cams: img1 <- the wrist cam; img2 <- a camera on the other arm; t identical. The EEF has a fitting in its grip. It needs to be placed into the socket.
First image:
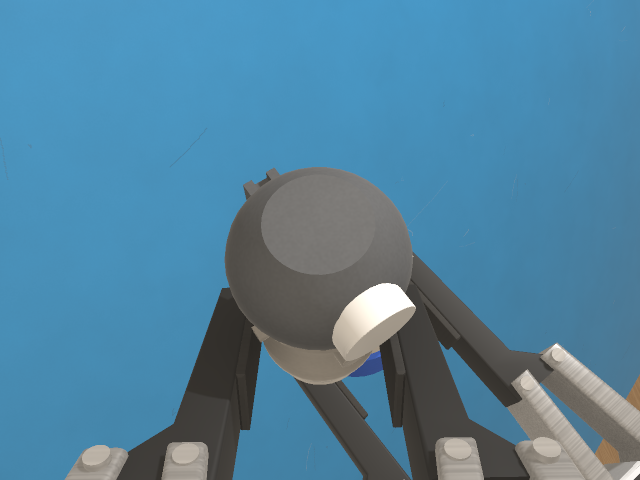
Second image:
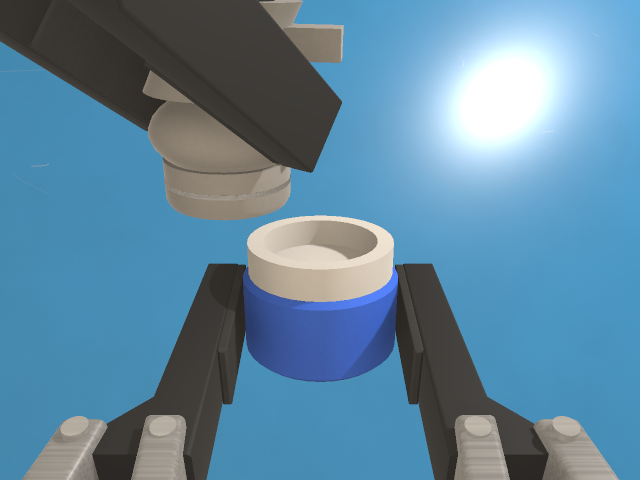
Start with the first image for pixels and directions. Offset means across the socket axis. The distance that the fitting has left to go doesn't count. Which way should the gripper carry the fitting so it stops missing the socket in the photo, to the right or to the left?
It should carry it to the right.
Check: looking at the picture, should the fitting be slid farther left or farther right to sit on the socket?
Farther right
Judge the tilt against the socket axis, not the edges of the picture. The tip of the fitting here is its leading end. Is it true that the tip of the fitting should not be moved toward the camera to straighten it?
No
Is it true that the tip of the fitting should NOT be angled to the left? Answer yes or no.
yes
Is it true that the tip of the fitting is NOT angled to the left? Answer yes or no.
no
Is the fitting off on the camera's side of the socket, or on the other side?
the camera's side
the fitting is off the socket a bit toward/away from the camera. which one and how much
toward, 19.2 mm
